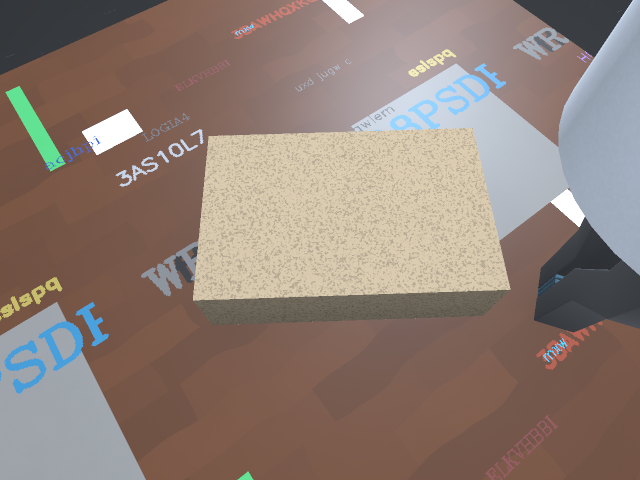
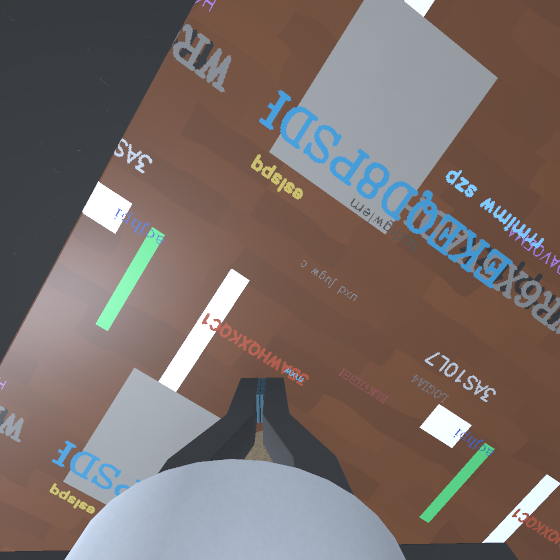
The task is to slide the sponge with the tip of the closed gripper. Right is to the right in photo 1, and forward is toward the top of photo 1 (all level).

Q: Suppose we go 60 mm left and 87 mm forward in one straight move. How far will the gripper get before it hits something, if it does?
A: About 28 mm
